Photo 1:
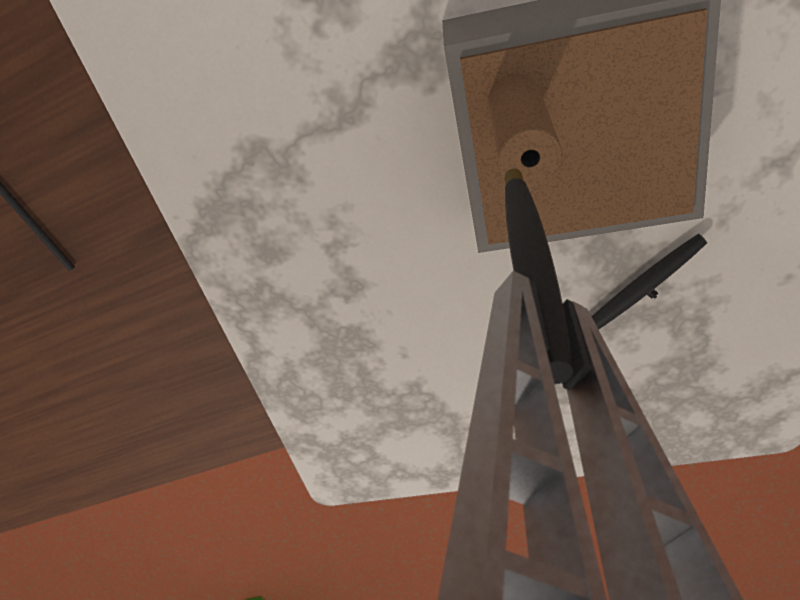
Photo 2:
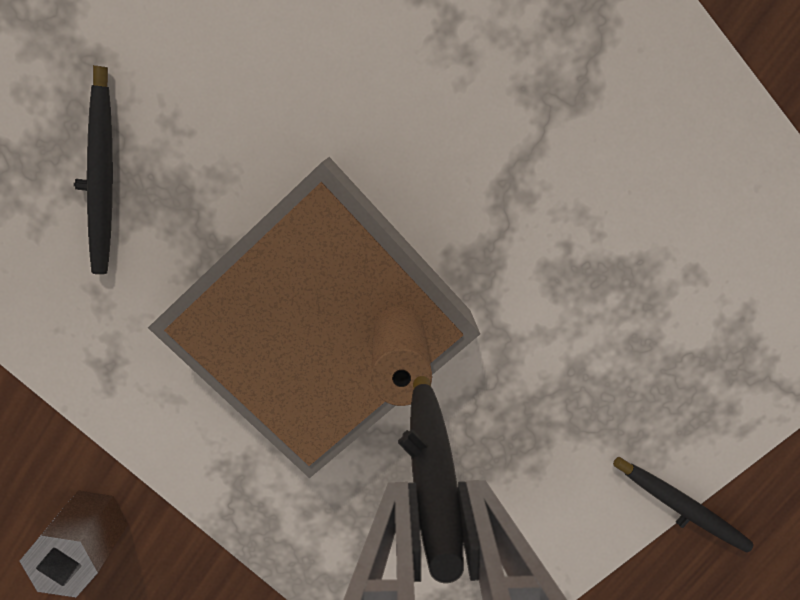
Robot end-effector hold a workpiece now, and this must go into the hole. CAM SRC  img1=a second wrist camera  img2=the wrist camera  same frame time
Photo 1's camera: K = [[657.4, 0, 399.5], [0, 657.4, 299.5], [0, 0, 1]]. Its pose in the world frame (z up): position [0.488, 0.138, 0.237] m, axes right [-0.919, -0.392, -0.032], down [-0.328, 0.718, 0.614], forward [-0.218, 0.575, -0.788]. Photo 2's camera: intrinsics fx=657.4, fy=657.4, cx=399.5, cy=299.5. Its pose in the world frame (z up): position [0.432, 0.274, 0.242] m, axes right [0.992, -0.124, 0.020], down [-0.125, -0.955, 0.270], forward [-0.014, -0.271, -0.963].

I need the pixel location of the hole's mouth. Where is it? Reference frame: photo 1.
[530, 158]
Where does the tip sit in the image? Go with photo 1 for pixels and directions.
[513, 176]
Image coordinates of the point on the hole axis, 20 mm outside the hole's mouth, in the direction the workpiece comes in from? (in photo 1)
[540, 193]
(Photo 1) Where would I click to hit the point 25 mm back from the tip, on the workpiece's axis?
[524, 225]
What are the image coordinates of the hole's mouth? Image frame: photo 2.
[401, 378]
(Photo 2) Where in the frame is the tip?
[421, 383]
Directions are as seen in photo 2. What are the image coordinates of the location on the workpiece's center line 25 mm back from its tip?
[427, 425]
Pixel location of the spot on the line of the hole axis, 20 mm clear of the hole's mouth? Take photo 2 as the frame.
[403, 408]
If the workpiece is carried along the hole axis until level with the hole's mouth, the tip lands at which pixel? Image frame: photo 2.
[419, 368]
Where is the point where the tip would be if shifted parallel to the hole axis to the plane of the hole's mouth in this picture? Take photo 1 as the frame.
[509, 157]
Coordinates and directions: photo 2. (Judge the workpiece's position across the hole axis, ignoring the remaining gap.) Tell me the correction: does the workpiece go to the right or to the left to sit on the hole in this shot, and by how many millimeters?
To the left, 5 millimeters
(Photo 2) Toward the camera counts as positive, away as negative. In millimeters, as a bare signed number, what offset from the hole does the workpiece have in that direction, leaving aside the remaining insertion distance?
2
